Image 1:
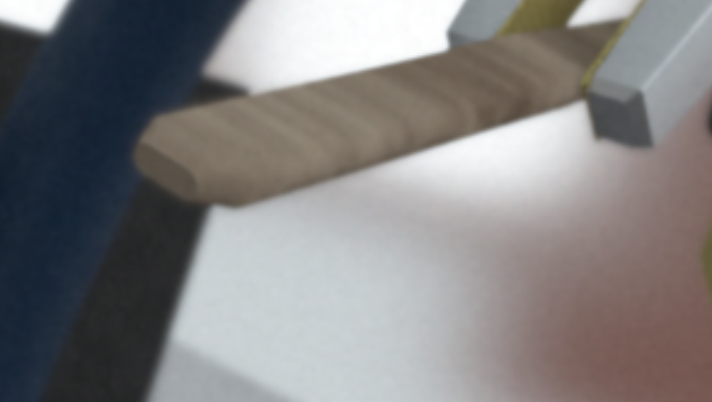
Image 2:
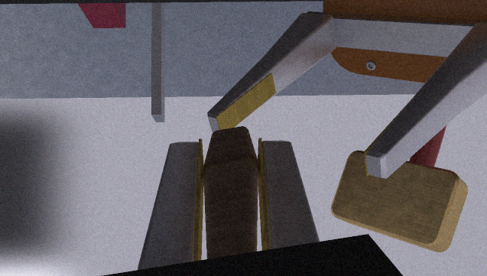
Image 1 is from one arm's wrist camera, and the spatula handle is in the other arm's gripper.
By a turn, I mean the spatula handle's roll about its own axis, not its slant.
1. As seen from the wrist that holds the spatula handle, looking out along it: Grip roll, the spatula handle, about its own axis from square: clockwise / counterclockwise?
counterclockwise

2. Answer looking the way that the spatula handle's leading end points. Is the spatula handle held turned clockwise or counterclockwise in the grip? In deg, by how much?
counterclockwise, 8.7 degrees

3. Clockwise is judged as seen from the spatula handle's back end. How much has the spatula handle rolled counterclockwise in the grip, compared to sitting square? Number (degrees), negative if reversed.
8.7

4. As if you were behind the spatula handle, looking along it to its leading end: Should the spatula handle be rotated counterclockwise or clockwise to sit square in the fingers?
clockwise
